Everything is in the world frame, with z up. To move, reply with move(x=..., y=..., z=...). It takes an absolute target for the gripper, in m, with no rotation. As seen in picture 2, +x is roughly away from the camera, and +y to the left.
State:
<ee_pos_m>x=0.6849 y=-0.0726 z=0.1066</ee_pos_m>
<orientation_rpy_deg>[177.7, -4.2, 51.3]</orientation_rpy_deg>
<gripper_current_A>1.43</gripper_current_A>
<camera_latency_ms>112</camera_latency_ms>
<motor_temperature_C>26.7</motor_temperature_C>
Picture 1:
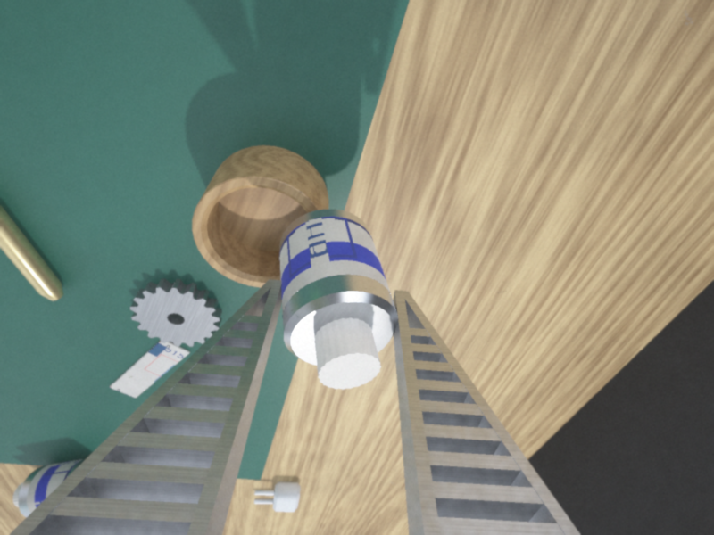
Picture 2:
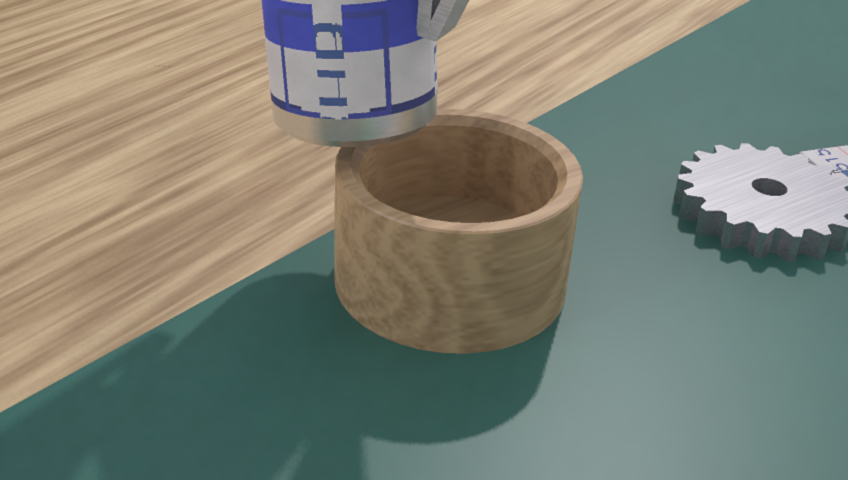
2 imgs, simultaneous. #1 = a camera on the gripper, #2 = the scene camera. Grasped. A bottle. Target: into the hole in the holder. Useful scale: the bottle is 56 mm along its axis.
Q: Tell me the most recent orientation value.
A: [177.7, -4.2, 51.3]
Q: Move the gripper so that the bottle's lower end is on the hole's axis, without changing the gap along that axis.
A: move(x=0.6704, y=-0.0925, z=0.1066)
